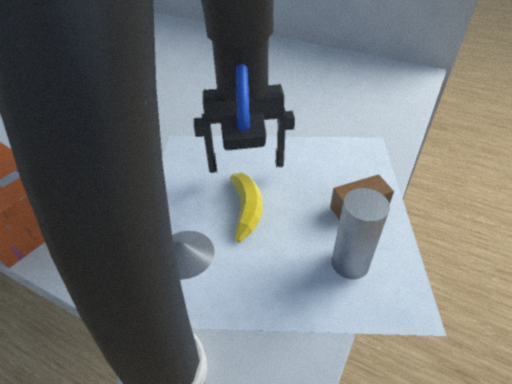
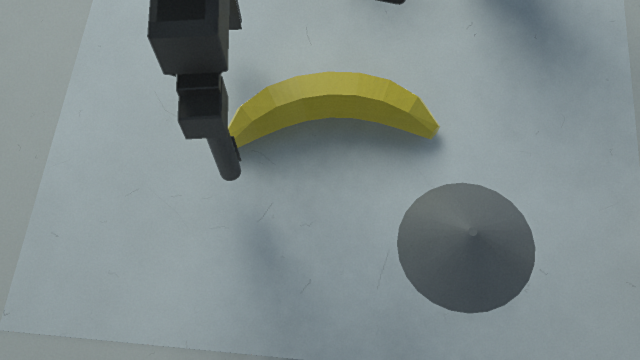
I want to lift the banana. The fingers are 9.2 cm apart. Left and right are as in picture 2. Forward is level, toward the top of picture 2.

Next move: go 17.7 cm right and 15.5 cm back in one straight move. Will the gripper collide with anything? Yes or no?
Yes
